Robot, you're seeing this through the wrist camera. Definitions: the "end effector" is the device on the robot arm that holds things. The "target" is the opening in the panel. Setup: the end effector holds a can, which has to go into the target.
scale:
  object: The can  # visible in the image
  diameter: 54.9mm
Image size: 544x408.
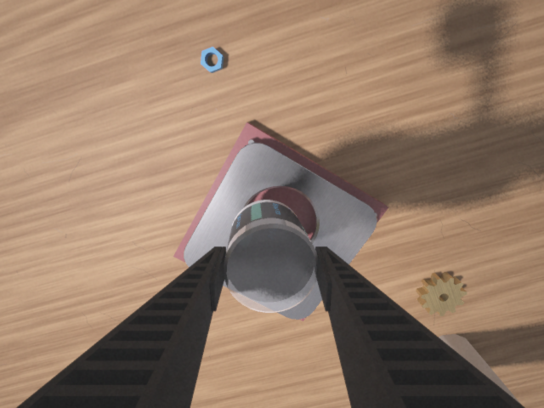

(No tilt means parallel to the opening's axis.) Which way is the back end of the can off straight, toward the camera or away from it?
Toward the camera, by 5°.
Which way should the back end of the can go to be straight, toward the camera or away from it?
Away from the camera, by 5°.
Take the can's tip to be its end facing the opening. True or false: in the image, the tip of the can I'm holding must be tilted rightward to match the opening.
True
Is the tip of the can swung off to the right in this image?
No.
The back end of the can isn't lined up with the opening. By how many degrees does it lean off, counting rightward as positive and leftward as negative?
+4°
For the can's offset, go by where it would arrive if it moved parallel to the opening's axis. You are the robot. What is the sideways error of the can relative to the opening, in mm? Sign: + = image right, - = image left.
-10.9 mm
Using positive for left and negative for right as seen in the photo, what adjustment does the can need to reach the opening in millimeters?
-10.9 mm
